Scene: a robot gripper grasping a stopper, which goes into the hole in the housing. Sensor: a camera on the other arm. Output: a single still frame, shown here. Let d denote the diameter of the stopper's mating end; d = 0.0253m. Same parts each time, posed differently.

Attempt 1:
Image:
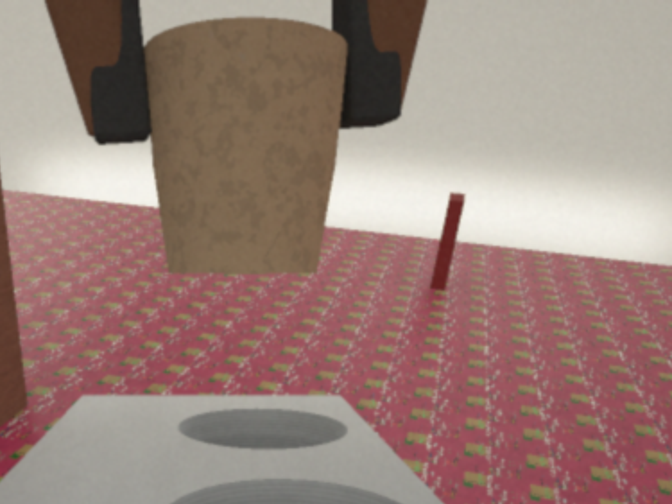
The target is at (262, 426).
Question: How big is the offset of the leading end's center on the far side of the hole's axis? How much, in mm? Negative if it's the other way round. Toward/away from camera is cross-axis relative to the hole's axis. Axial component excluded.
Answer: 1.9

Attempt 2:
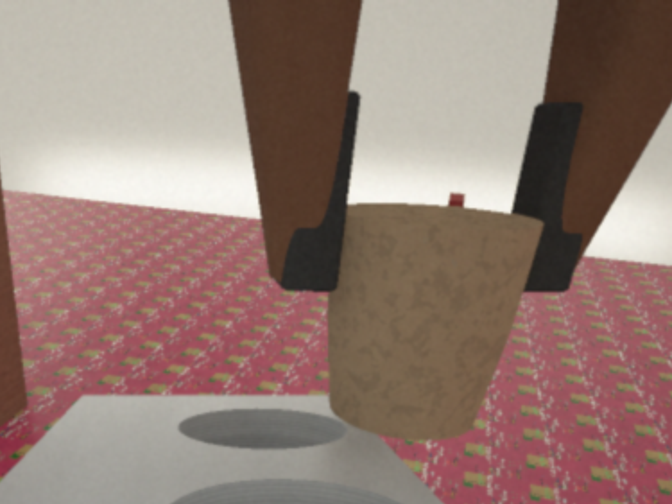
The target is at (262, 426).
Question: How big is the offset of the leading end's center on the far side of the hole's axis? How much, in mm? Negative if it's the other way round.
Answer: 5.3
